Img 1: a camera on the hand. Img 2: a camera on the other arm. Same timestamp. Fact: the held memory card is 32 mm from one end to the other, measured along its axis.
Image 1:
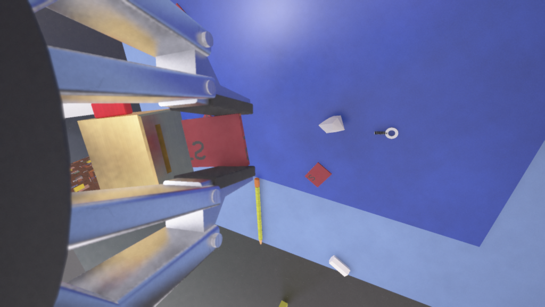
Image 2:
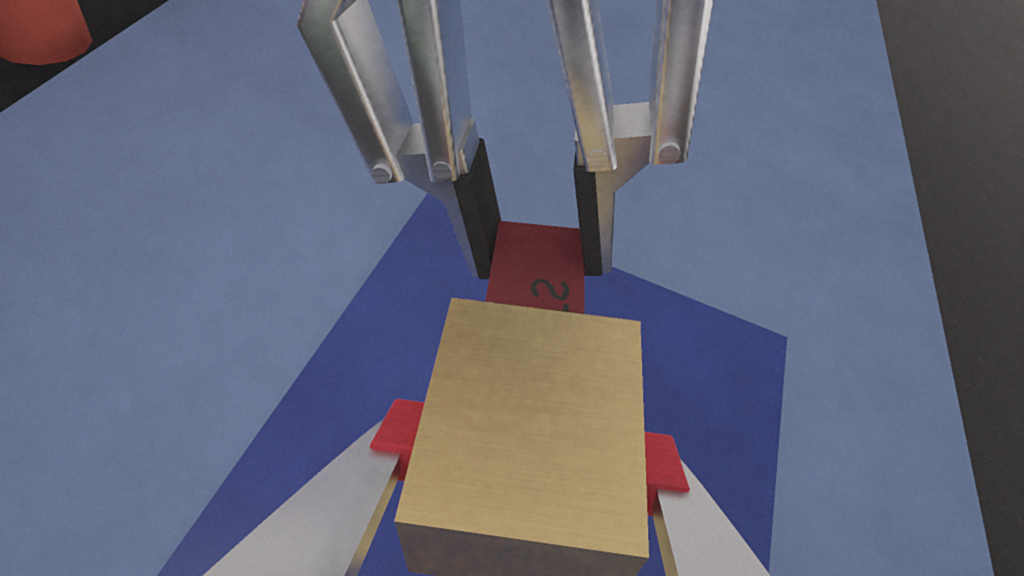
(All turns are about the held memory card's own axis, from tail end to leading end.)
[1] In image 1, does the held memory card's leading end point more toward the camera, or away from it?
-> away
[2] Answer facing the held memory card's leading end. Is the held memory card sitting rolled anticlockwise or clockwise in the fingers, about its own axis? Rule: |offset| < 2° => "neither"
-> clockwise
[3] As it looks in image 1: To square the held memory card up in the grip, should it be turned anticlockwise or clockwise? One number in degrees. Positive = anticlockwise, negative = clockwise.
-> -13
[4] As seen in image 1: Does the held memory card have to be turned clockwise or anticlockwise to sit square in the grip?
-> clockwise
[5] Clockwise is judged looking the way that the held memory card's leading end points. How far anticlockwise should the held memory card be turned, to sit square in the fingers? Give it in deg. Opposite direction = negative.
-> -13
